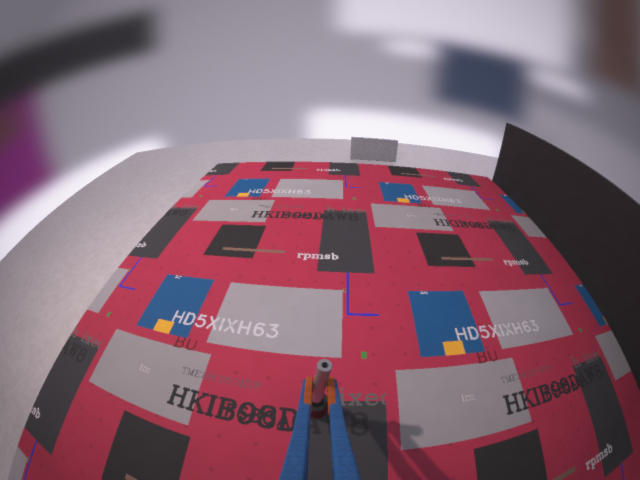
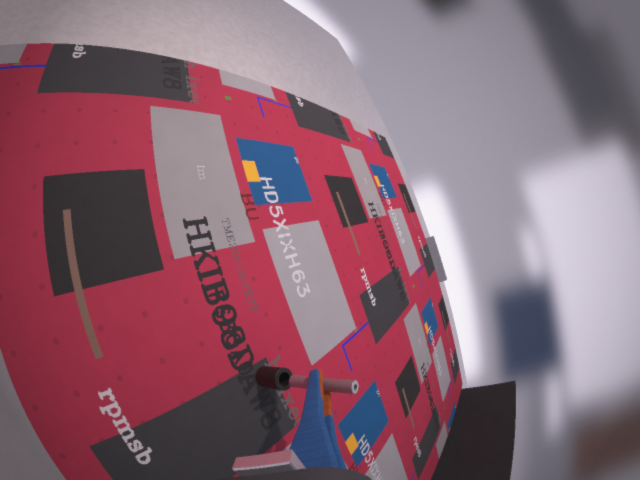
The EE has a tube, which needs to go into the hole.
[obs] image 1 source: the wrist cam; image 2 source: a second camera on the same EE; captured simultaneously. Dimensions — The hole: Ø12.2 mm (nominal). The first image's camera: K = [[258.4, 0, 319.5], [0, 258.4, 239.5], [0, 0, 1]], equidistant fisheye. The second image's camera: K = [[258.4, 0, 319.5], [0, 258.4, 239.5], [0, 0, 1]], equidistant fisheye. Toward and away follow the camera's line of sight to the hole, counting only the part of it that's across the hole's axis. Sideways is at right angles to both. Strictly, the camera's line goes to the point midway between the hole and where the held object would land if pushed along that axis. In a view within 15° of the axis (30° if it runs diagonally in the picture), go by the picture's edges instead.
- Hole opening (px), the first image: (316, 400)
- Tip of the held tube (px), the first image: (316, 397)
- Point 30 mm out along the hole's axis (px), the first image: (316, 388)
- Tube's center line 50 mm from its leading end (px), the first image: (324, 367)
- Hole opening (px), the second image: (284, 379)
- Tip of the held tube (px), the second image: (293, 380)
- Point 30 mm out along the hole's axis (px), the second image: (311, 382)
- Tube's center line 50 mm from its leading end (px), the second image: (351, 386)
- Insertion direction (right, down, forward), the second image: [-0.75, 0.30, 0.60]
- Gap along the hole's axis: 10.7 mm
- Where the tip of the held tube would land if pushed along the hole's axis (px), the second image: (284, 379)
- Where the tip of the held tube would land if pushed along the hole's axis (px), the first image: (316, 401)
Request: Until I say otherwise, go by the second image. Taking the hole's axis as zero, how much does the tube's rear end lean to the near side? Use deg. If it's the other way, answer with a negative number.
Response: -8.2
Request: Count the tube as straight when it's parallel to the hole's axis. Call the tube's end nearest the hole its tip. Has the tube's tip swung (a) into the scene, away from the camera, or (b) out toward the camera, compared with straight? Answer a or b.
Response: b
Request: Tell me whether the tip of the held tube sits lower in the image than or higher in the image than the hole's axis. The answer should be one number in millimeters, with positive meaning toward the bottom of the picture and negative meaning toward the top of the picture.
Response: +0.5
